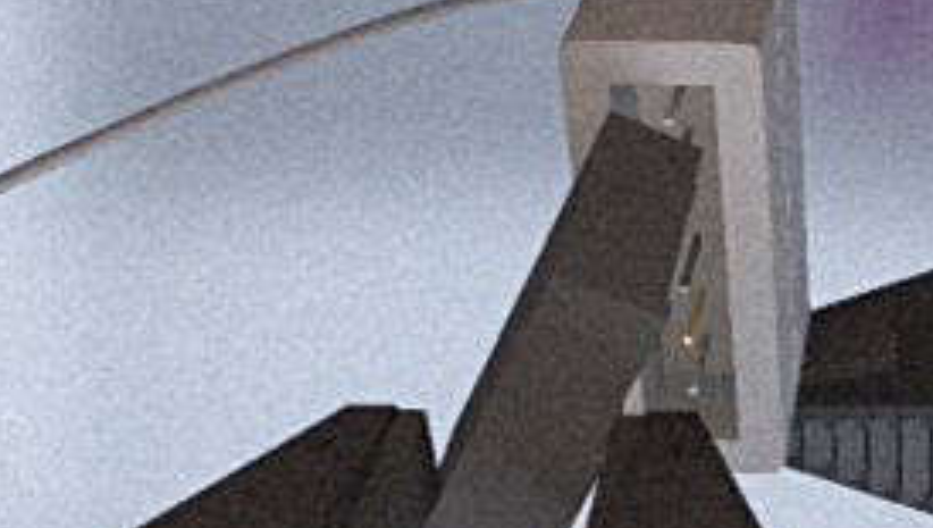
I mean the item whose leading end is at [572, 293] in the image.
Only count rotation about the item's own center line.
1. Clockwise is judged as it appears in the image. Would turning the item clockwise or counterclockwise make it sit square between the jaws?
counterclockwise
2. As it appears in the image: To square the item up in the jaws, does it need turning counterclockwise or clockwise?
counterclockwise
